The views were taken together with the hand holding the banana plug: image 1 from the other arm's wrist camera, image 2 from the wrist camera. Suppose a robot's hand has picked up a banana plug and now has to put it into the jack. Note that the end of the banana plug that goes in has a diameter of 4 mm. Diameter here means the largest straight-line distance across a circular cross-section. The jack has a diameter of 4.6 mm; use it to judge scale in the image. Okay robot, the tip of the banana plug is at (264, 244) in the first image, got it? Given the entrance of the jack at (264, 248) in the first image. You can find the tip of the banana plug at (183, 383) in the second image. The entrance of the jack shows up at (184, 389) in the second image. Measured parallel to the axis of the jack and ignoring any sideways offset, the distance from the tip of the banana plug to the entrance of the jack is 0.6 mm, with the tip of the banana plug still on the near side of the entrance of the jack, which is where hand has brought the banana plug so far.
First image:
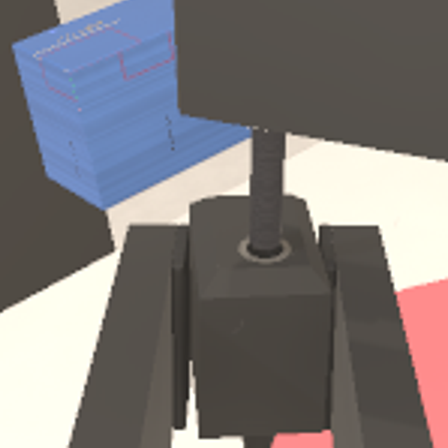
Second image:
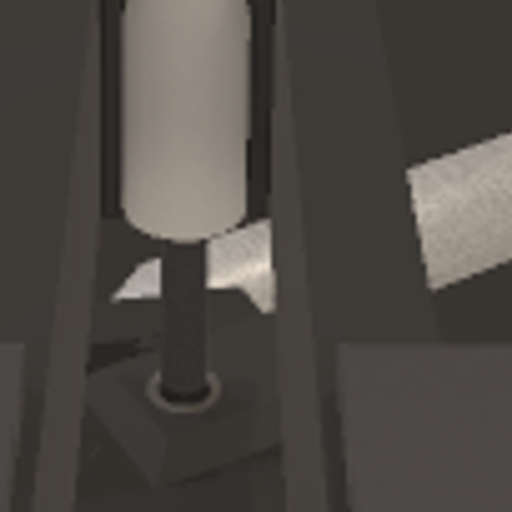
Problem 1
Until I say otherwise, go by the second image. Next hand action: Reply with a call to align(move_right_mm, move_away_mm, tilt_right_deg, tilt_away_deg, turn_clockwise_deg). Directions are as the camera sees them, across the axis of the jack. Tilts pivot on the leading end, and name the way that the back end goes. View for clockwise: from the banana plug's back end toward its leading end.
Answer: align(0.0, 0.0, 0, 0, 0)
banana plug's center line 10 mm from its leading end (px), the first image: (267, 172)
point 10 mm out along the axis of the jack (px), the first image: (267, 176)
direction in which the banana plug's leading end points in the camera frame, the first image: [-0.05, 0.88, 0.47]
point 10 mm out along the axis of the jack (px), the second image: (185, 292)
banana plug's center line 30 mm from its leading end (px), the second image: (186, 78)
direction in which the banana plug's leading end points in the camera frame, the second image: [-0.02, 0.93, 0.36]
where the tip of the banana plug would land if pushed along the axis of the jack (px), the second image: (183, 389)
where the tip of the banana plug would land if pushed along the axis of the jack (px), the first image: (264, 248)
